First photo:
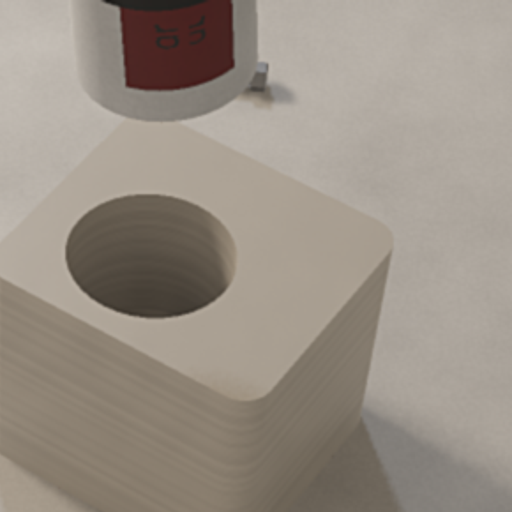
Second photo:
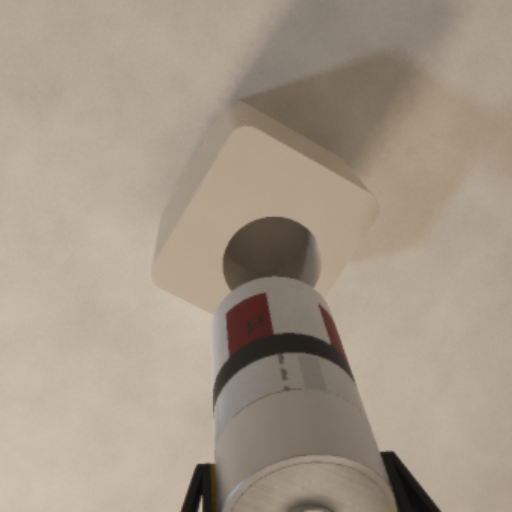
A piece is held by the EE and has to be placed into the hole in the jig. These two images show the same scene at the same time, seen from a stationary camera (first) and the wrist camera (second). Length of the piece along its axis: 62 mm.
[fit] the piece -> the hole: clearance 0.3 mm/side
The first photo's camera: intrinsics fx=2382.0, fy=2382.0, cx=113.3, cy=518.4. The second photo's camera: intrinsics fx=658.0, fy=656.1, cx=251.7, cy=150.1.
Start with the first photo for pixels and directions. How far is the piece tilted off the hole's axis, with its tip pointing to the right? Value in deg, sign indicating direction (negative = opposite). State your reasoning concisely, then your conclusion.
Tip at (166, 61)
10 mm back along its center line: (163, 17)
If it were straight, that would be at (170, 17)
The difference has a component of 6.1 px to the left
At about 5.66 px/mm, that's 6.1 / 5.66 = 1.1 mm
Its back end leans asin(1.1 / 10) = 6° that way, so its tip points to the right
Answer: +6
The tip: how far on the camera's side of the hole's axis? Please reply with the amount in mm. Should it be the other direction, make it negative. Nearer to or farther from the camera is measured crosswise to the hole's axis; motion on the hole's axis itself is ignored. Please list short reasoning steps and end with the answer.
The first photo: tip at (166, 61), hole at (151, 254)
The second photo: tip at (272, 329), hole at (272, 264)
Let g be the gap along the axis, d the offset away from the first photo's camera, and s the offset to the right in the first photo
s ≈ -0.1 mm
In the first photo it looks 34.8 mm out along the axis: 0.7 g + 0.71 d = 34.8
In the second photo it looks -4.9 mm across the axis (right is positive): -0.96 d + 0.27 s = -4.9
Solving: g = 44.6 mm, d = 5.1 mm
Answer: -5.1
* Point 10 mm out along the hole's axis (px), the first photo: (154, 217)
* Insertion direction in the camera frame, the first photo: [-0.04, 0.61, 0.79]
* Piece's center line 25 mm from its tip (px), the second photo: (283, 392)
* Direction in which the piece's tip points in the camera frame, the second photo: [-0.08, -0.33, 0.94]
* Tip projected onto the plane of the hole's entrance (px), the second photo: (257, 264)
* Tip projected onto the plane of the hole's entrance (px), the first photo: (152, 236)
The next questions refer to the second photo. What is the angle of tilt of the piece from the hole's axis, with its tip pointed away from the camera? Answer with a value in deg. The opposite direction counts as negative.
-6
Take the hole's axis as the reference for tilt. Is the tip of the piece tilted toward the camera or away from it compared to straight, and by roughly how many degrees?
Toward the camera, 6°
